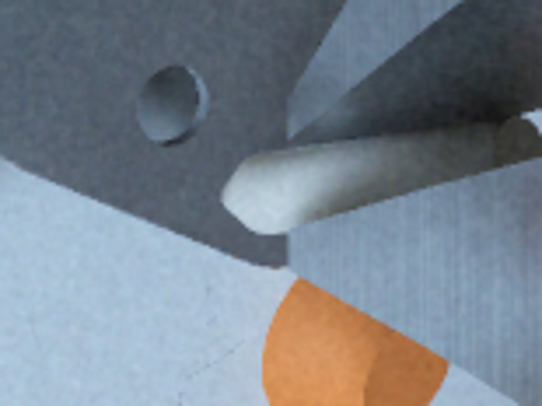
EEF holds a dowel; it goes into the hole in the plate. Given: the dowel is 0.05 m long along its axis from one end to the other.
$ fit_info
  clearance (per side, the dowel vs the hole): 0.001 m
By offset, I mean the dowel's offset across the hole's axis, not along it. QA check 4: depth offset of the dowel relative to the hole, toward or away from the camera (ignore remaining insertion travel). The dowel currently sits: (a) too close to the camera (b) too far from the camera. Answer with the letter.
a
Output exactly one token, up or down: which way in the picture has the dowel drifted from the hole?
down
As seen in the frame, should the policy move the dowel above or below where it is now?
Above
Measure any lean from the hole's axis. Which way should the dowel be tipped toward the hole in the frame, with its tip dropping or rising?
rising
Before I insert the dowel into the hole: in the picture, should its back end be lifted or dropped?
Dropped
